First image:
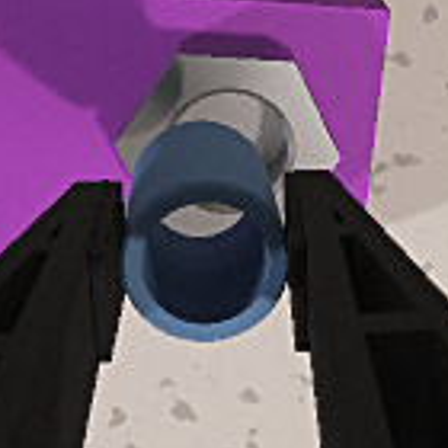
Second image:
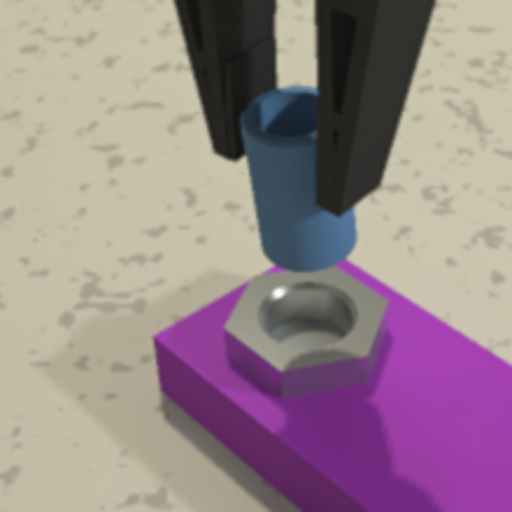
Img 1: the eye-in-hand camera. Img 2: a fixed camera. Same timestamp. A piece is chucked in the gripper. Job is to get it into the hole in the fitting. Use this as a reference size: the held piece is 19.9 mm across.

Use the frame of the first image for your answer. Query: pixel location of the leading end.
(200, 187)
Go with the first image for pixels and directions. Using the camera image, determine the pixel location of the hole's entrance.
(229, 152)
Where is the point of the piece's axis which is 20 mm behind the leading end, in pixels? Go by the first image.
(203, 232)
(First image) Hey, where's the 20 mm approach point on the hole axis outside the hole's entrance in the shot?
(233, 199)
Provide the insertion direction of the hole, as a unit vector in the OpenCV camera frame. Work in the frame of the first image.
[-0.09, -0.31, 0.95]
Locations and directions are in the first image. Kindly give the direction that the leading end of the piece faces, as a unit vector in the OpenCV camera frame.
[-0.10, -0.20, 0.97]
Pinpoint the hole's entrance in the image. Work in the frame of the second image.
(308, 313)
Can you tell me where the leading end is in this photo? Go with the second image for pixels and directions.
(309, 239)
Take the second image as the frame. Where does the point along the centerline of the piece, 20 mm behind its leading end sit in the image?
(299, 162)
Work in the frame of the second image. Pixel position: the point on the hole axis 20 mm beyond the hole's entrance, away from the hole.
(307, 244)
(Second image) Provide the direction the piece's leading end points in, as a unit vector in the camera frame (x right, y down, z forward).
[0.04, 0.76, 0.65]
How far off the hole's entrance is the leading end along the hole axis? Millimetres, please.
26.6 mm
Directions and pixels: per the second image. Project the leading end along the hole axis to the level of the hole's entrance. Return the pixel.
(310, 334)
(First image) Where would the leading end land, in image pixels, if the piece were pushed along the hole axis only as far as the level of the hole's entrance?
(198, 126)
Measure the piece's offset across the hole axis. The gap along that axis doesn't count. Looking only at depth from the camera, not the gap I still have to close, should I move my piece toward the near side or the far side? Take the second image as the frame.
Toward the far side.
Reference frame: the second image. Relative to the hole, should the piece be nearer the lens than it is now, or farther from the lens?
Farther
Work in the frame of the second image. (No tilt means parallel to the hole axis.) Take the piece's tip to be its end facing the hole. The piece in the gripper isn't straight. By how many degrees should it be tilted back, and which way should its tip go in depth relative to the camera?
4°, tip toward the camera
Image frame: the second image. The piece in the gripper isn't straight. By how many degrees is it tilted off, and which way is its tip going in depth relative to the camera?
4°, tip away from the camera
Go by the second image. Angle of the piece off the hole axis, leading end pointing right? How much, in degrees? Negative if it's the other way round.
5
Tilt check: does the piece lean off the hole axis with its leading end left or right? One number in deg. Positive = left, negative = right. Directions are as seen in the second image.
-5
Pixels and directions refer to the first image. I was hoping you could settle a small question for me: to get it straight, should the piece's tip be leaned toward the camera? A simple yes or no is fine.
Yes
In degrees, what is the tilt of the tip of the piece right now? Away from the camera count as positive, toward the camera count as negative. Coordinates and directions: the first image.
+6°
